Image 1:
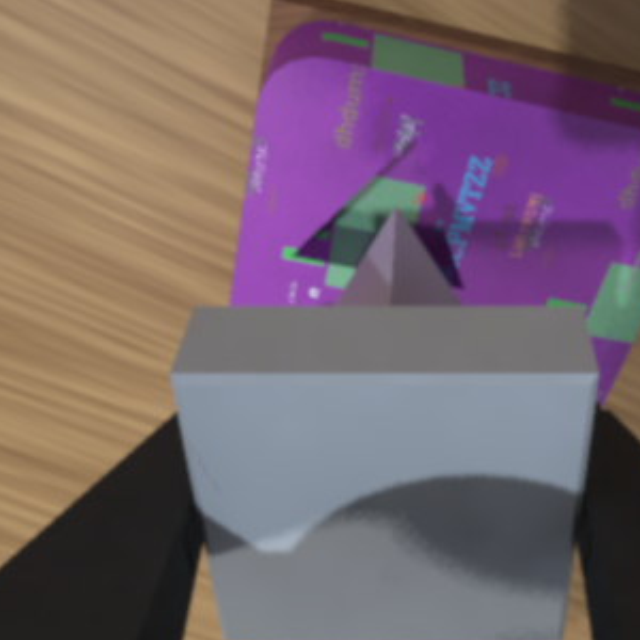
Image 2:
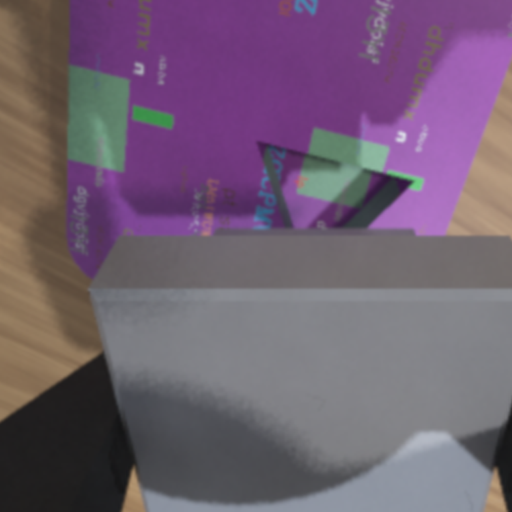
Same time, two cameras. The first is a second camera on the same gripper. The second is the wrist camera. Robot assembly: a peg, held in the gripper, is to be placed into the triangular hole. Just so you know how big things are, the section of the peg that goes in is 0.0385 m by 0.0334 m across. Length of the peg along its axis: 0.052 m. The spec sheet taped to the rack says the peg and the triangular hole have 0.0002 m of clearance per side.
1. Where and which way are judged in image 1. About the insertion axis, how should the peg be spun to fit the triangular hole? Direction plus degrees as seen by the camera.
CW 14°
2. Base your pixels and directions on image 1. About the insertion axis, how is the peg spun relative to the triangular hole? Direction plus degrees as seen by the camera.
CCW 14°
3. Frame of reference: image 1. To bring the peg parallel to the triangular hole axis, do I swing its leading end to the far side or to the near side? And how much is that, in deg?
near side, 3°
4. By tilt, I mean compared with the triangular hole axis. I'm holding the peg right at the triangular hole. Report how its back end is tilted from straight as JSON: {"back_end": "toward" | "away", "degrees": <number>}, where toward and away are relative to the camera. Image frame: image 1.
{"back_end": "toward", "degrees": 3}
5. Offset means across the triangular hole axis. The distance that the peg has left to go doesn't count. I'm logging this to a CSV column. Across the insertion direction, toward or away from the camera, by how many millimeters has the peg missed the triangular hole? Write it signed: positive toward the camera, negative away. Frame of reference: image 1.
4
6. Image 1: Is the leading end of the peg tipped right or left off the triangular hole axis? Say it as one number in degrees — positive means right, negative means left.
0
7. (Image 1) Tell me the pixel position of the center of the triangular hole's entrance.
(389, 231)
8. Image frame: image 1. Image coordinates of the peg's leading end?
(398, 311)
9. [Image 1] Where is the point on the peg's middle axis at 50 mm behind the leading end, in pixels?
(389, 515)
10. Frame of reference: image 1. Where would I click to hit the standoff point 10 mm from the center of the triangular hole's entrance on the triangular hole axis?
(388, 257)
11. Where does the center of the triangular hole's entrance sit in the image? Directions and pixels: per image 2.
(325, 206)
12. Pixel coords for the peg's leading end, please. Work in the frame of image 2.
(314, 277)
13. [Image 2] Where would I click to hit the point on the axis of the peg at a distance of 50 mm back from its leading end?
(314, 445)
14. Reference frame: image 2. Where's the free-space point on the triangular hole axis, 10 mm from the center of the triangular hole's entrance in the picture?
(326, 221)
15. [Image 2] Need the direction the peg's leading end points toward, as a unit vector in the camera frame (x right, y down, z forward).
[0.00, -0.62, 0.79]
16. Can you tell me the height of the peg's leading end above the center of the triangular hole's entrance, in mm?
33 mm
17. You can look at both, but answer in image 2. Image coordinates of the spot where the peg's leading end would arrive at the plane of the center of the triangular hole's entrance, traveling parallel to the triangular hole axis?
(315, 221)
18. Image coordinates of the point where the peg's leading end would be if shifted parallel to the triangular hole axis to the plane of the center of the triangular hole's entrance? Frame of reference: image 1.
(401, 215)
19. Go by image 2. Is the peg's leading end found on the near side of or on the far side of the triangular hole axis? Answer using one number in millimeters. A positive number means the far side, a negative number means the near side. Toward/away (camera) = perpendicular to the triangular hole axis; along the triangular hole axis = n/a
4
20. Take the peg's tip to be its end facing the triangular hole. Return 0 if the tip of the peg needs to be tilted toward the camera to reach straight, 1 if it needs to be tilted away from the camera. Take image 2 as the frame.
1
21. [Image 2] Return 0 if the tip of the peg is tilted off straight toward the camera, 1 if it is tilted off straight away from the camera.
0
